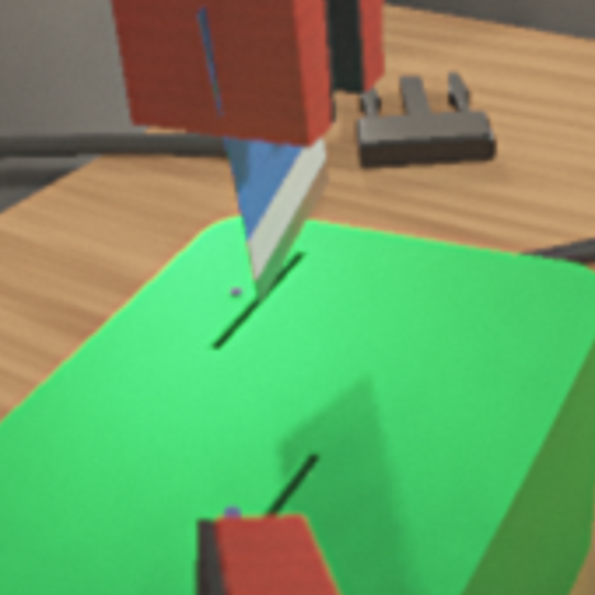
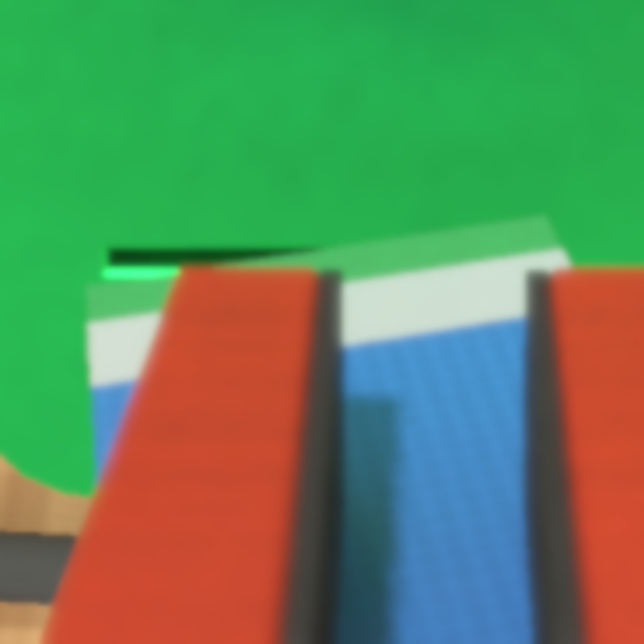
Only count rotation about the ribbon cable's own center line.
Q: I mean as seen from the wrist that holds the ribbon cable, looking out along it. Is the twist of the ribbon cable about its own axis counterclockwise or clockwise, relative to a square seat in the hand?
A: counterclockwise
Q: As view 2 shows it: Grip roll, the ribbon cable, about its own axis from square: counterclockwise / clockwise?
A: counterclockwise
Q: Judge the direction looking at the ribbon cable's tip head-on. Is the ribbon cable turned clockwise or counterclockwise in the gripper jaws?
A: clockwise
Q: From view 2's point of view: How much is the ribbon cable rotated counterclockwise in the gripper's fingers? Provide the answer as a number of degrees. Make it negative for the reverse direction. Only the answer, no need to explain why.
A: 4
